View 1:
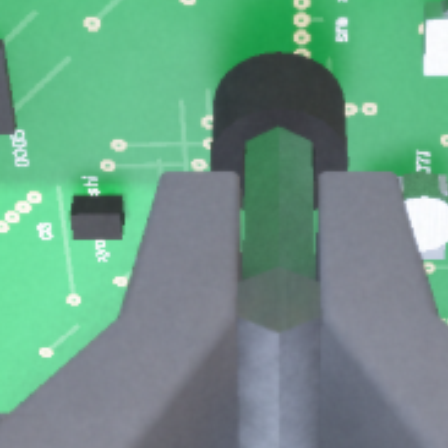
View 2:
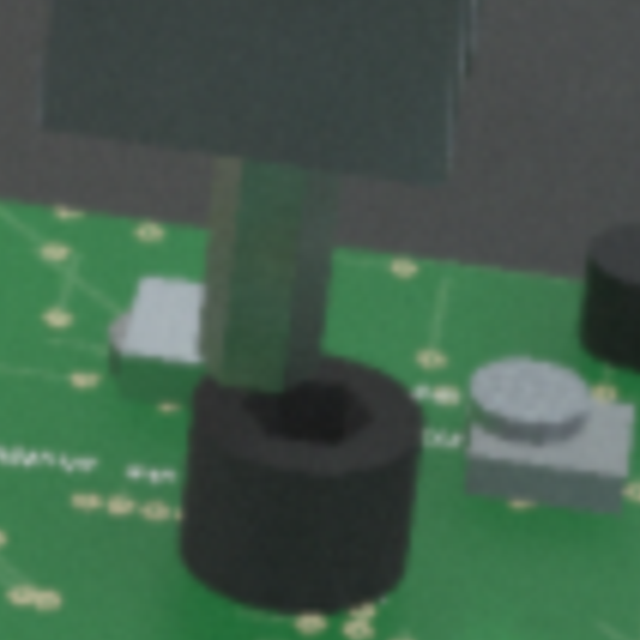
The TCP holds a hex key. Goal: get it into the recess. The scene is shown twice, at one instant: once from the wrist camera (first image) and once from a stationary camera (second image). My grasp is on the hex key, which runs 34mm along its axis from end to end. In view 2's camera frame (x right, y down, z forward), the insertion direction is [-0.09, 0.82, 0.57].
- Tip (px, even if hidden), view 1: (278, 154)
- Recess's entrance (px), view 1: (279, 165)
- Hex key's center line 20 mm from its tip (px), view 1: (278, 308)
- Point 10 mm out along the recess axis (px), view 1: (279, 236)
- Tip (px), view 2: (257, 368)
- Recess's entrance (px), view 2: (308, 410)
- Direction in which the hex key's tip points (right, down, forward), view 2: [-0.09, 0.82, 0.57]
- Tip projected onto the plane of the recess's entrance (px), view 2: (253, 402)
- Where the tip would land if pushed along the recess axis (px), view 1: (278, 139)
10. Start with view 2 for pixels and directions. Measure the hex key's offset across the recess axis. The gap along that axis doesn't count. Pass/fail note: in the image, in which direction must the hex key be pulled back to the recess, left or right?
Right
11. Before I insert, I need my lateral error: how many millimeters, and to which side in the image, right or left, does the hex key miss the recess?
3 mm, left
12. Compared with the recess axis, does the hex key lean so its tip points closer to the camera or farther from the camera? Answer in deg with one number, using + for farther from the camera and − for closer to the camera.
0
